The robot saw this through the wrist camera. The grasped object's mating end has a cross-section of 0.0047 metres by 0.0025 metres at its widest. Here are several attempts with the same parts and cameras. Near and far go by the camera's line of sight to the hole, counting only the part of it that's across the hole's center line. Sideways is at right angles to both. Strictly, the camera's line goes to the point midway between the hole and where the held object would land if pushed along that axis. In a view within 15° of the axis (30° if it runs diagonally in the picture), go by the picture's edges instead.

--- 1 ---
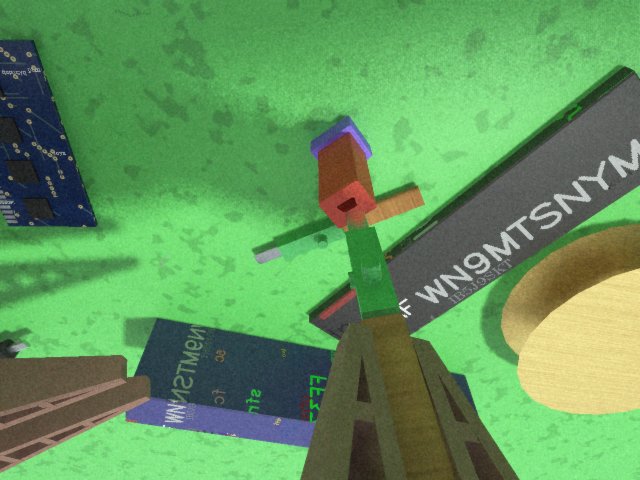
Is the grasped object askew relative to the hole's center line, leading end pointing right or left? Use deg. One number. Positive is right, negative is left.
-3.4

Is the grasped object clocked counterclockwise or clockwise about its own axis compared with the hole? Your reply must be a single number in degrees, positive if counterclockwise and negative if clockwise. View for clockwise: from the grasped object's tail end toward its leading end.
-26.3

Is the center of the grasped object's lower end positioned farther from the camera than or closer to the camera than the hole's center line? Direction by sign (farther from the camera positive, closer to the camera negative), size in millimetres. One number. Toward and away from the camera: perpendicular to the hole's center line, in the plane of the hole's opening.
-0.4

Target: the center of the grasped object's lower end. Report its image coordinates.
(354, 214)

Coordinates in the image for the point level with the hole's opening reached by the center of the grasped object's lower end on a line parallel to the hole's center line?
(353, 203)

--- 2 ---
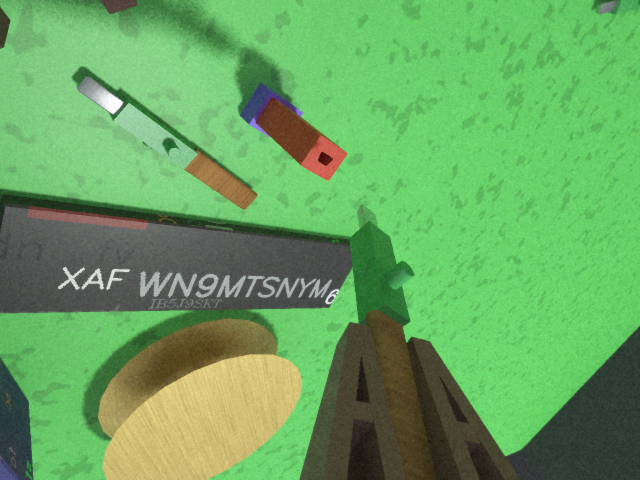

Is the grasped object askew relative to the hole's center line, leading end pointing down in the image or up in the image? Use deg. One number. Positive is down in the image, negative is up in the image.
-19.4

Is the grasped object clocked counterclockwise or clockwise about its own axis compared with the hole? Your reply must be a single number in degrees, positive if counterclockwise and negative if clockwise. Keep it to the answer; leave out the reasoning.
-0.7

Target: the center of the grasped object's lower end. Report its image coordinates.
(364, 210)

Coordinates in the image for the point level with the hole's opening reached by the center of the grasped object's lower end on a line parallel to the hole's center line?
(318, 168)

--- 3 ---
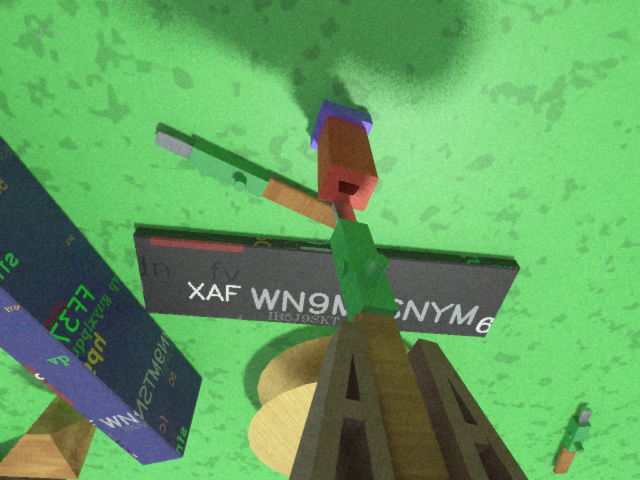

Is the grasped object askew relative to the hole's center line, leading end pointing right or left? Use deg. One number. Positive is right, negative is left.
-6.4

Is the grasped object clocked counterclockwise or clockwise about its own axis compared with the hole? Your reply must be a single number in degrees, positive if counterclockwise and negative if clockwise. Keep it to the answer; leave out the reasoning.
-1.2

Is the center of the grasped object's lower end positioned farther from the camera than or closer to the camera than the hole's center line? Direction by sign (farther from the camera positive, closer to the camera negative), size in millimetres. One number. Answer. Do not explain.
3.8

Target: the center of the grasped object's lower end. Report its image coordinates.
(340, 204)

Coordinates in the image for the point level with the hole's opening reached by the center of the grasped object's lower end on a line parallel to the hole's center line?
(340, 203)

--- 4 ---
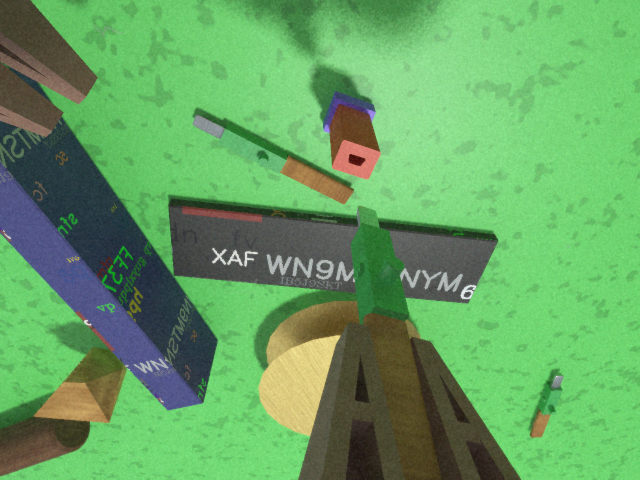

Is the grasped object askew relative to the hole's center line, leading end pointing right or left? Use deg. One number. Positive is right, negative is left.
0.0

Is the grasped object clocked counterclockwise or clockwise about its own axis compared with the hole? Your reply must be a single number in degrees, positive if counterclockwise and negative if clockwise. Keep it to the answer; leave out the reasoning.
0.0

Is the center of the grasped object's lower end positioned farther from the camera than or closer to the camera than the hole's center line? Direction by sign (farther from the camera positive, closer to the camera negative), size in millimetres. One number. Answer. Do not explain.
0.0

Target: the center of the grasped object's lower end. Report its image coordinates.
(365, 210)

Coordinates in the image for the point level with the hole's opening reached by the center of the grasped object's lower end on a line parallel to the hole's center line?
(356, 160)

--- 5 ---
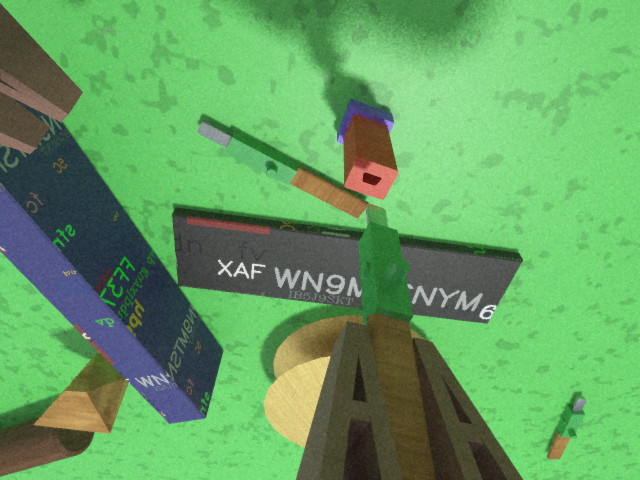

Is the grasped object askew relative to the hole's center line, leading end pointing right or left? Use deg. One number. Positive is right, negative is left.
0.1

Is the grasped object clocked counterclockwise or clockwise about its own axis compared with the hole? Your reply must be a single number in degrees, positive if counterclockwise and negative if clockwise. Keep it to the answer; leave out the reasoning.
0.0

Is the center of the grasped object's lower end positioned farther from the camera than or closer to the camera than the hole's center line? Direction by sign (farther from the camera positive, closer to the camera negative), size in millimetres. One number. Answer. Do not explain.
0.0

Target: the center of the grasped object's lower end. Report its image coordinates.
(374, 208)

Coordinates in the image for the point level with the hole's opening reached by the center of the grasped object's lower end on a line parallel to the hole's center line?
(370, 179)

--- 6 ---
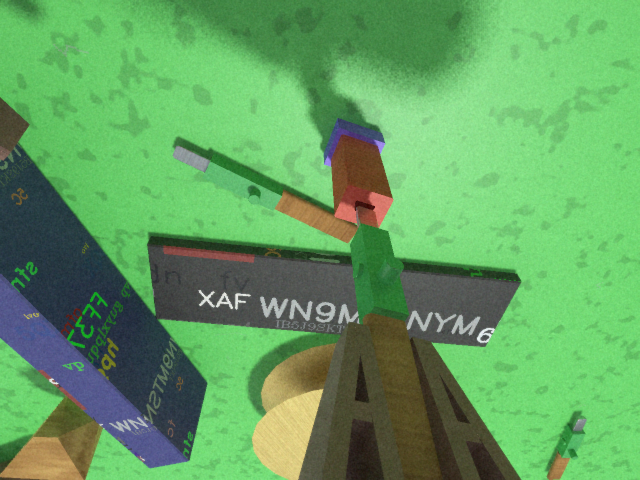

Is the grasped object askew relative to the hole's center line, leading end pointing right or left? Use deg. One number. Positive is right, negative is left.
-0.3

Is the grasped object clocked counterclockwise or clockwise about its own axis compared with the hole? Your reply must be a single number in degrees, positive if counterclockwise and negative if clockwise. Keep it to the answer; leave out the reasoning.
0.0

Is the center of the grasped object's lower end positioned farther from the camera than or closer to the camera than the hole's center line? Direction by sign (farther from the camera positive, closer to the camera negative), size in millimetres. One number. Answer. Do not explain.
0.2

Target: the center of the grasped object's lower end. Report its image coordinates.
(364, 211)

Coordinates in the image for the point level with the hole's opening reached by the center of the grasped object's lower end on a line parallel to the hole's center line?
(363, 208)
